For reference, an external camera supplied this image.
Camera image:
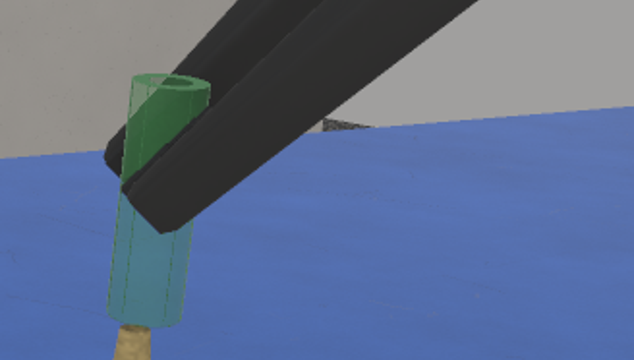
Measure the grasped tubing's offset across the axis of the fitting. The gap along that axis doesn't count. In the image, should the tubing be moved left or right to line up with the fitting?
Left
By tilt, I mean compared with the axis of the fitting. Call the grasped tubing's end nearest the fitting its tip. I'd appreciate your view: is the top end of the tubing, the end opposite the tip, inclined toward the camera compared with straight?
Yes
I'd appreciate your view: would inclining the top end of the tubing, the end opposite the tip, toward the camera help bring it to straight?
No
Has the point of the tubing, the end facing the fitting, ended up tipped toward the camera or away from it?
Away from it
